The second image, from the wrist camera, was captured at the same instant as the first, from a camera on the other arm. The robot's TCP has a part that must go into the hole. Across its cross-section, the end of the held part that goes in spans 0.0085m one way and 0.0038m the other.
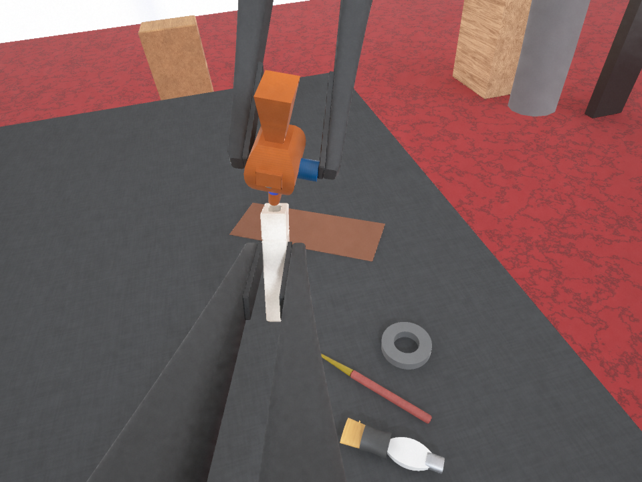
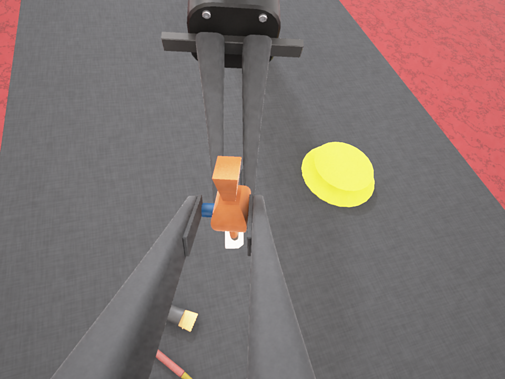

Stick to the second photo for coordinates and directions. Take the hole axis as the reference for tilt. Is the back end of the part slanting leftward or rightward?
It slants leftward.
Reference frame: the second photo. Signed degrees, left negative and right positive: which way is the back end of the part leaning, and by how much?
-6°
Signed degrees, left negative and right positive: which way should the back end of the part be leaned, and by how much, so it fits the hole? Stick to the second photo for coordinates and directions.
+6°
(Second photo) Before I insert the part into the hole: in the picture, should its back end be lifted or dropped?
Dropped
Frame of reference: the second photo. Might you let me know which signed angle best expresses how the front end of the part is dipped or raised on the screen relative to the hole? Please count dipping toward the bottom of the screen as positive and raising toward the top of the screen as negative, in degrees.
+31°
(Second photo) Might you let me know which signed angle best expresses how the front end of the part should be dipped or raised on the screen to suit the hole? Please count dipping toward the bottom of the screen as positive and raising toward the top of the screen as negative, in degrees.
-31°
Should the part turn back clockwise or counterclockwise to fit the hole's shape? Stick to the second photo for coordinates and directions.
counterclockwise
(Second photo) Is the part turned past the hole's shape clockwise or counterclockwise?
clockwise
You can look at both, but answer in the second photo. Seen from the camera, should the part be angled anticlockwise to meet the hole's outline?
Yes
